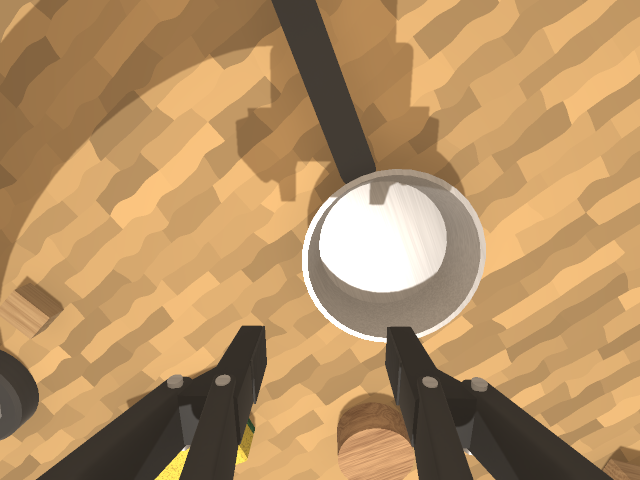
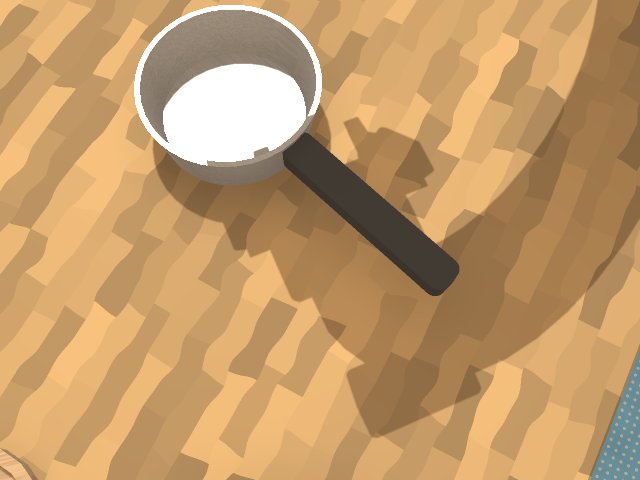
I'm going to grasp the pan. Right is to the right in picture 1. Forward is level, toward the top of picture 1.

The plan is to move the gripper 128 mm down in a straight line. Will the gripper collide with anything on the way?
Yes
